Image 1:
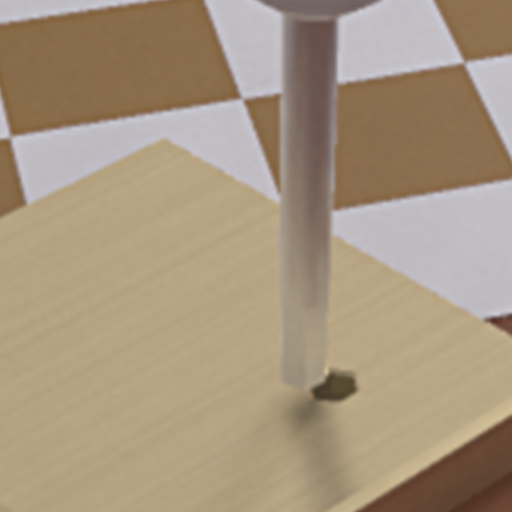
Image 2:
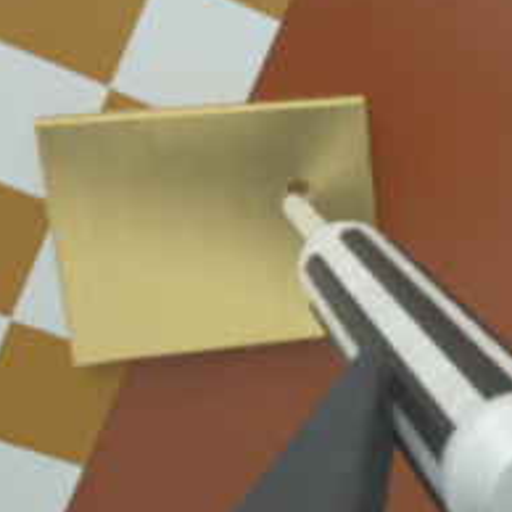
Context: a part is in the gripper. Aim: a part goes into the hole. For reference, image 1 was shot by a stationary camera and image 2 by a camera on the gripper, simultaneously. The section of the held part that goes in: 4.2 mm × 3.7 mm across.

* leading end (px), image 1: [302, 375]
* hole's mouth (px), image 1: [333, 385]
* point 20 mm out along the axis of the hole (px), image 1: [306, 187]
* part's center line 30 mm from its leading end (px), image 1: [308, 104]
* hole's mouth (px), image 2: [298, 189]
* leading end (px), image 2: [293, 204]
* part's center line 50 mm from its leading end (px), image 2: [354, 277]
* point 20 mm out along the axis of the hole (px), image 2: [293, 214]
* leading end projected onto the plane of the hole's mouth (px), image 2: [293, 202]
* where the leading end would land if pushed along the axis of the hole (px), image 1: [305, 391]

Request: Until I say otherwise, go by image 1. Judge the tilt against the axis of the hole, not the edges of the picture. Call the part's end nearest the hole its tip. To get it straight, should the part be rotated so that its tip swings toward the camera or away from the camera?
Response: Toward the camera

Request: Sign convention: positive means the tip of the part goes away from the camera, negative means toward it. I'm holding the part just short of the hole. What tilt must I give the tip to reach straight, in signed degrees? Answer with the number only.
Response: -10

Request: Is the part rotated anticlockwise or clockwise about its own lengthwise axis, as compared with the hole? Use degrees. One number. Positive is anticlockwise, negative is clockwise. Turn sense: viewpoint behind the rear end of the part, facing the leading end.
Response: -6

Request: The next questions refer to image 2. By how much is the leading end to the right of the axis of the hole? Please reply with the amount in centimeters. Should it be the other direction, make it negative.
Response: -0.10

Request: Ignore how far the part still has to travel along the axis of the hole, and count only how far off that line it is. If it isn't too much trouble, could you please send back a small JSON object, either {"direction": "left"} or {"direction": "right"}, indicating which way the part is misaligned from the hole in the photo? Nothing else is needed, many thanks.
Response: {"direction": "left"}

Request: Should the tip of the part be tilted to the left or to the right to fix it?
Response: The tip should be tilted to the right.

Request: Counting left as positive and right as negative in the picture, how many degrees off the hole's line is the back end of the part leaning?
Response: -12°
